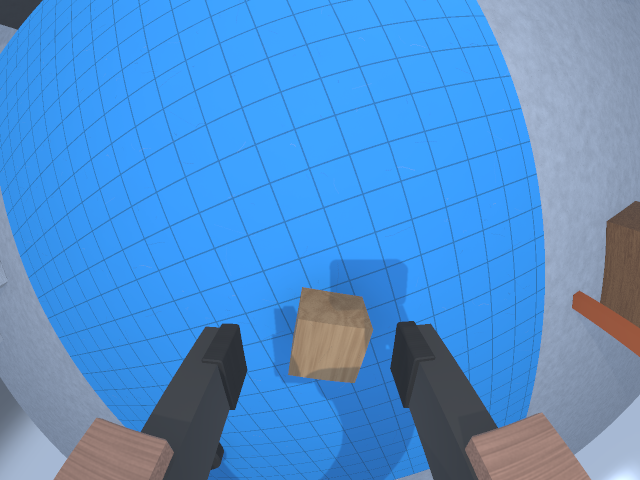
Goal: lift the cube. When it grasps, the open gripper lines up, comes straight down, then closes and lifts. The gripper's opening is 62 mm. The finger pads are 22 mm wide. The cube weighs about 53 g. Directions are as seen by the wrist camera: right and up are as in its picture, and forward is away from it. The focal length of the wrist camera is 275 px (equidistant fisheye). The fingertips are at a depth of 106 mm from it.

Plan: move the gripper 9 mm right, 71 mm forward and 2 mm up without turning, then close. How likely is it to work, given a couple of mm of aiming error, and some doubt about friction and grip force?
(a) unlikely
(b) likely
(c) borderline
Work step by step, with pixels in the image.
Open fingertips: (285, 305) and (379, 303)
Their height above the table: 21 mm
Way in: clear.
The fingers overlap it by 24 mm from their tips.
Width at the pads: 46 mm
Once gripped, the pads press on it about 5° from head-on.
Weight: about 53 g
Center of mass: (327, 334), 20 mm horizontally from the middle of where it's gripped
The pads can hold that.
Answer: b

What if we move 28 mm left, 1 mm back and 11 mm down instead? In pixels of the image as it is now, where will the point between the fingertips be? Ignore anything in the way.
(252, 373)

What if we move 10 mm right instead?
(343, 350)

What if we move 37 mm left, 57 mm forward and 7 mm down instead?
(259, 324)

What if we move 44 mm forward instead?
(318, 319)

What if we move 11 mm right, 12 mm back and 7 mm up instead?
(350, 346)

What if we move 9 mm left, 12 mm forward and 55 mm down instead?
(301, 432)

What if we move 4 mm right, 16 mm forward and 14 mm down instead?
(327, 363)

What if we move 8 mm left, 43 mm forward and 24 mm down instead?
(305, 359)
